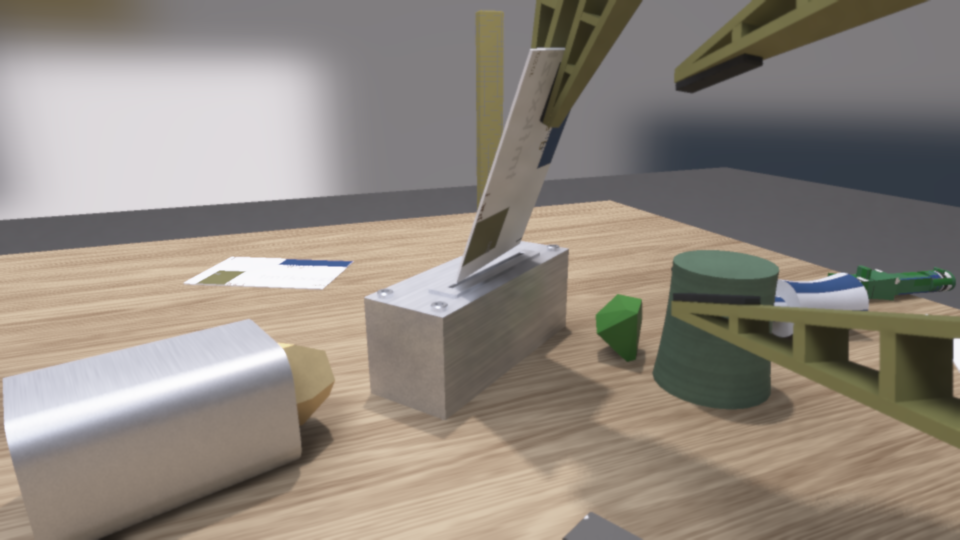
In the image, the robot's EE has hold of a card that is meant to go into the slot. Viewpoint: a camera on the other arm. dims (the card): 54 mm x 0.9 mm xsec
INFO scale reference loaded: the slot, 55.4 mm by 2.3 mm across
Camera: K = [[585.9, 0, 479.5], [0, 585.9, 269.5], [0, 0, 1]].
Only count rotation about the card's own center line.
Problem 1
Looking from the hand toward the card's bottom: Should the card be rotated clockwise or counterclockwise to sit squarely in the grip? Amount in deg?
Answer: clockwise, 16°
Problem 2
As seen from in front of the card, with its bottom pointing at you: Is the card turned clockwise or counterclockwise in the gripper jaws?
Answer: clockwise
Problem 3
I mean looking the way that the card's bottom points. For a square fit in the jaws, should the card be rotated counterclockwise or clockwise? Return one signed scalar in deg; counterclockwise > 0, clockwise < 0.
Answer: -16
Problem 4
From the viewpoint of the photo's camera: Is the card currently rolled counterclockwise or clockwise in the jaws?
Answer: counterclockwise
